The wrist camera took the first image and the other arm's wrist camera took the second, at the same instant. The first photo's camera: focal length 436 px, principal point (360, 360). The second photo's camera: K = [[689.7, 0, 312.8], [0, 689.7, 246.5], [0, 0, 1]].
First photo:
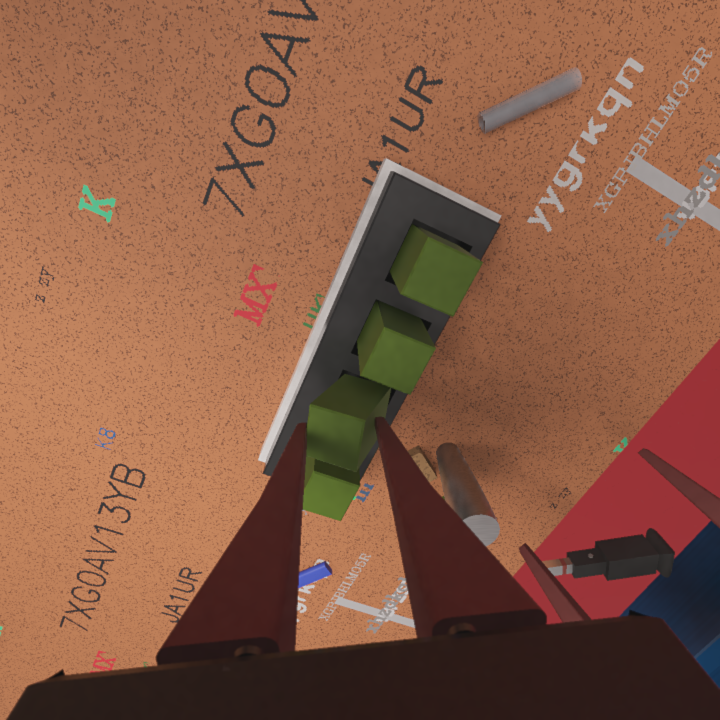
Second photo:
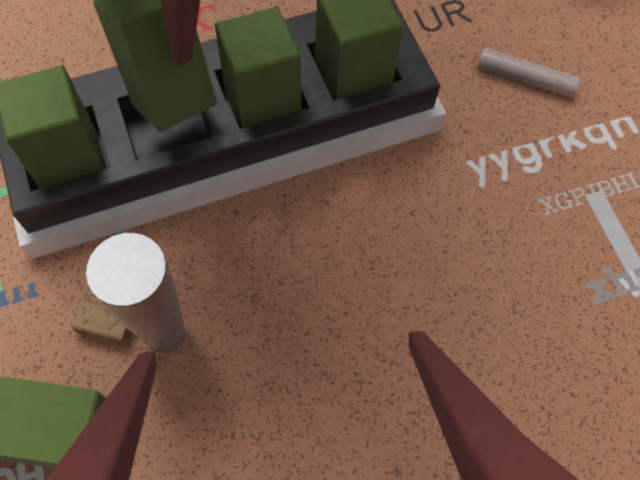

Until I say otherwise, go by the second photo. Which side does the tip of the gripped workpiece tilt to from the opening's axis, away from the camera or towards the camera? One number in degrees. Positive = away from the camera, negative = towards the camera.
-22

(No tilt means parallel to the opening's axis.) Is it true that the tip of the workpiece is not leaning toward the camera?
No

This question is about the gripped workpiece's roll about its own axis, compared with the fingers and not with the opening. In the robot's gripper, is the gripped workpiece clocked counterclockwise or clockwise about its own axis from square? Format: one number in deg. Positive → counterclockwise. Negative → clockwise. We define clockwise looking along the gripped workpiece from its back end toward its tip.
-13

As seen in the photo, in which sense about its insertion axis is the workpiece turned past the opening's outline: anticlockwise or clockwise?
anticlockwise

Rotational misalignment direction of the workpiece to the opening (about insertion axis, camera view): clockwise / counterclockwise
counterclockwise

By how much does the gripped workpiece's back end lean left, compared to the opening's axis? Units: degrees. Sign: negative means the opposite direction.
2

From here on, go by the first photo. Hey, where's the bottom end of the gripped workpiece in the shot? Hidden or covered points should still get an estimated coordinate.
(364, 401)

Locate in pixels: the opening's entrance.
(358, 403)

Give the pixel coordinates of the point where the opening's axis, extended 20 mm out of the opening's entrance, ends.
(359, 426)

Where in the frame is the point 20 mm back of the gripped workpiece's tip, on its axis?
(349, 419)

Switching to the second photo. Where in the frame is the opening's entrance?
(164, 117)

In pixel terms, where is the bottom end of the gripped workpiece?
(174, 106)

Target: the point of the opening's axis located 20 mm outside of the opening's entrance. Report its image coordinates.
(152, 81)

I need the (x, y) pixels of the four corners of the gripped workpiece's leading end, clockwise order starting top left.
(135, 106), (187, 81), (215, 105), (161, 132)

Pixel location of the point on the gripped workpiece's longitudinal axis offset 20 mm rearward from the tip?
(157, 53)

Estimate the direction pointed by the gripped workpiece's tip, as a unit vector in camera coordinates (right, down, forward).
[0.14, 0.69, 0.71]

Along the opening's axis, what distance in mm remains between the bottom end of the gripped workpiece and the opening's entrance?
6 mm

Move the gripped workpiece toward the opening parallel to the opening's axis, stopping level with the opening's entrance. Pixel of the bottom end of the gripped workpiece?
(177, 115)

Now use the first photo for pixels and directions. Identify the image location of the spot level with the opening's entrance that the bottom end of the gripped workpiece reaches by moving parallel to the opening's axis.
(363, 396)

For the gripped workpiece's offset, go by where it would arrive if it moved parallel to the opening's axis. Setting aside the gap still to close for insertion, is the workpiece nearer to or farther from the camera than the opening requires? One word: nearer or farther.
nearer

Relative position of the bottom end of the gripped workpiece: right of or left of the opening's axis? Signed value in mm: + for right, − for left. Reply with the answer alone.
3

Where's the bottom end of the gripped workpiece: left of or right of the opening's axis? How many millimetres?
3 mm right
